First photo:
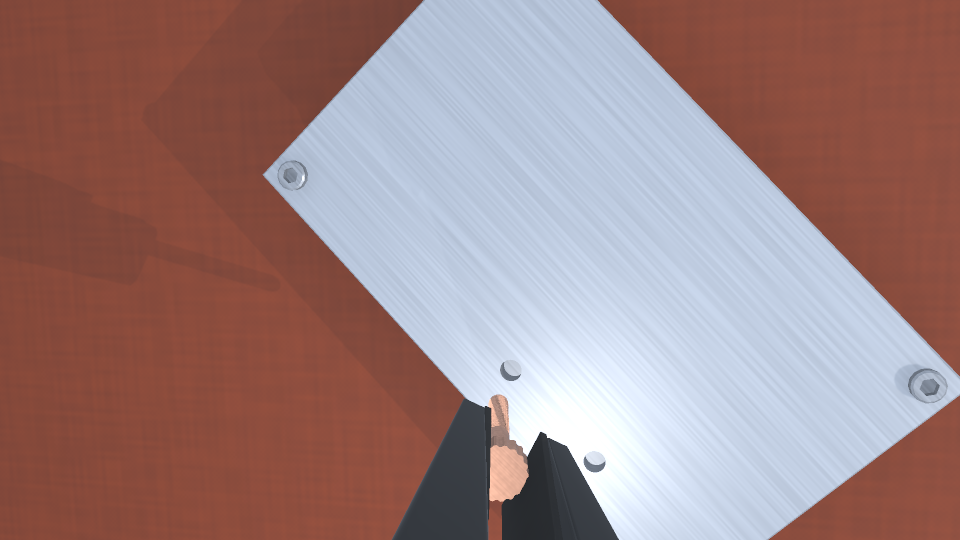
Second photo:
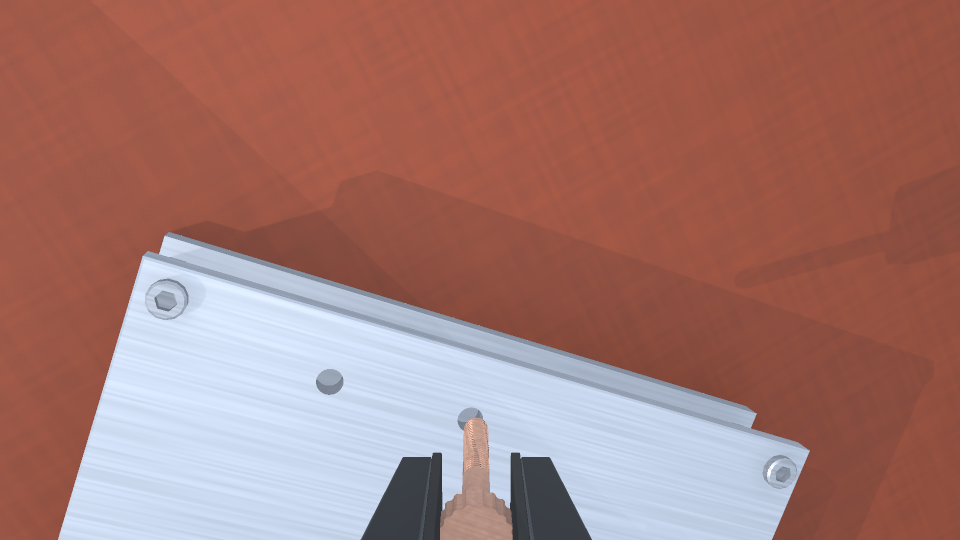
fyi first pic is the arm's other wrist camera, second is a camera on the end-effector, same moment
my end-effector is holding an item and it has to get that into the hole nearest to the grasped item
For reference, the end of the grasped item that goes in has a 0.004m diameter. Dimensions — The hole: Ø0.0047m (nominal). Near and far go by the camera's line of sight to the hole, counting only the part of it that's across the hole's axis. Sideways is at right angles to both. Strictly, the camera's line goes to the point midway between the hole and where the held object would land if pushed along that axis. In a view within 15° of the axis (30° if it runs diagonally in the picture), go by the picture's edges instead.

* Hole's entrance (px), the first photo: (510, 370)
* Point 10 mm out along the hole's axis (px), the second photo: (481, 442)
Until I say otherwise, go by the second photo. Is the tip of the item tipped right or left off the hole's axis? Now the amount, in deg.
Right, 11°
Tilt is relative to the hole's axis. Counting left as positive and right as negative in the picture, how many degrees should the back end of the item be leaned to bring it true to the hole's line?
-11°
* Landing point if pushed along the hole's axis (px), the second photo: (462, 401)
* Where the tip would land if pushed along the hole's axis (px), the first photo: (509, 387)
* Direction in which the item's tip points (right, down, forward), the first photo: [0.03, -0.18, 0.98]
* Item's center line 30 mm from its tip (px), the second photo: (476, 525)
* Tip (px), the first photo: (498, 403)
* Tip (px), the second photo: (476, 428)
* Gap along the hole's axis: 12 mm
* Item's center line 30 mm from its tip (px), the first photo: (498, 465)
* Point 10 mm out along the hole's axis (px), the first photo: (502, 381)
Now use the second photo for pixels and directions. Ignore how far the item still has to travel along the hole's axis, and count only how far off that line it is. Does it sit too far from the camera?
No.
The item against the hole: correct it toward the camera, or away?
away
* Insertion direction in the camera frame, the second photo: [-0.20, -0.20, 0.96]
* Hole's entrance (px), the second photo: (470, 419)
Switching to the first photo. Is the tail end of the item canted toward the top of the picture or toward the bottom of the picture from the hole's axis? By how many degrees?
Down, 4°
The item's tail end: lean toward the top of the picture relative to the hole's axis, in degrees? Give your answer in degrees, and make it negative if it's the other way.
-4
